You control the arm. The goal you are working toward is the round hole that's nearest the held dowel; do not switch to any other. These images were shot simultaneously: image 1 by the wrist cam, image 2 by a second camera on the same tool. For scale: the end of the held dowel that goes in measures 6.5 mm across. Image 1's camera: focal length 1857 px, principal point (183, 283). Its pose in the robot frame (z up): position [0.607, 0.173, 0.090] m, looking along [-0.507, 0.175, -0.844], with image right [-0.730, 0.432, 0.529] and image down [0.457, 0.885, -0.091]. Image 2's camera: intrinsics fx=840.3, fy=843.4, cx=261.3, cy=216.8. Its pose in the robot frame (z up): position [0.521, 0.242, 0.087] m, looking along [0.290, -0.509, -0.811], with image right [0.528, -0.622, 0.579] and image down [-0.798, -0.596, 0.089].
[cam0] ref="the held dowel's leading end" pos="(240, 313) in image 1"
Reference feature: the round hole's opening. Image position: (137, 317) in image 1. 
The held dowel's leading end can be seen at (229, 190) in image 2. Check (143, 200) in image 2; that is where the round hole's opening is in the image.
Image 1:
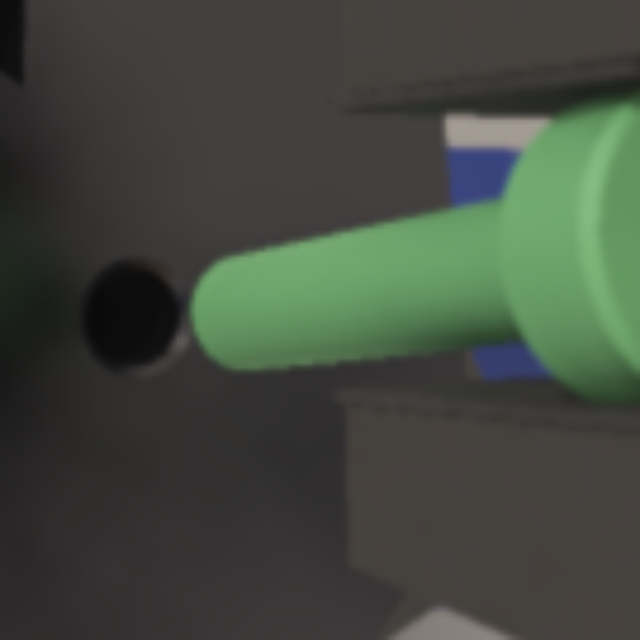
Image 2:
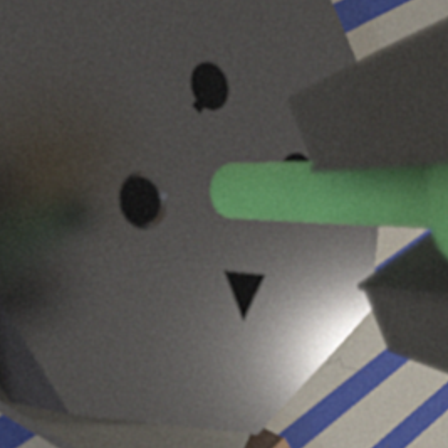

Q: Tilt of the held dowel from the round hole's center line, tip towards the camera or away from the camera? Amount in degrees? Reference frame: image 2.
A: 2° away
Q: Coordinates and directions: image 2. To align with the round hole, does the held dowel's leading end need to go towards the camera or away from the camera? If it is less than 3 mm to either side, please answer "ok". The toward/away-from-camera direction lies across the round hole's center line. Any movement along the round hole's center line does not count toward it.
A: ok
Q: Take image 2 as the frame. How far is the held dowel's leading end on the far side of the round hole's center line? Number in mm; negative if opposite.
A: 0.3
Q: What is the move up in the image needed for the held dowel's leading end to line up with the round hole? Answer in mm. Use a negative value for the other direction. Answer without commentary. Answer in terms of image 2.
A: 0.5
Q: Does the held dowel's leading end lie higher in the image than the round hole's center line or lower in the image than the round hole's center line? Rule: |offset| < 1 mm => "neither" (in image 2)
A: neither
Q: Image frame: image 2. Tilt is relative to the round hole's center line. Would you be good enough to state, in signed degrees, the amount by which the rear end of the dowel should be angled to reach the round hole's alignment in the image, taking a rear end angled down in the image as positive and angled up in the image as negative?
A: -6°
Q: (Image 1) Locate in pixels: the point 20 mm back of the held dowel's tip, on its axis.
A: (431, 283)
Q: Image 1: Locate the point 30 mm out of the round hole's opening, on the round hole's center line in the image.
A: (338, 330)
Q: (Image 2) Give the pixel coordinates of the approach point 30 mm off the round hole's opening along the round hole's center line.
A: (299, 175)
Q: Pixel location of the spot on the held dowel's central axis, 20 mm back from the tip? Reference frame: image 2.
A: (351, 192)
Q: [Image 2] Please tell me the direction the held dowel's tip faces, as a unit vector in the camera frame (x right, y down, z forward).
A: [-0.66, -0.04, 0.75]
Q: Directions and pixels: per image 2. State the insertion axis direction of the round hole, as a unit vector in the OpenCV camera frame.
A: [-0.67, 0.08, 0.73]
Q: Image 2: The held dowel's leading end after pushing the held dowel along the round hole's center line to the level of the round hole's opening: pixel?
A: (146, 203)
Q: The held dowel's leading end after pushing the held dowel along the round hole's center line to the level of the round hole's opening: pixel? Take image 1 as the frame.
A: (134, 308)
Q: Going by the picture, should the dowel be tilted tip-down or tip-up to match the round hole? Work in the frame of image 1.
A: tip-up
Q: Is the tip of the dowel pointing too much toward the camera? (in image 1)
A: Yes
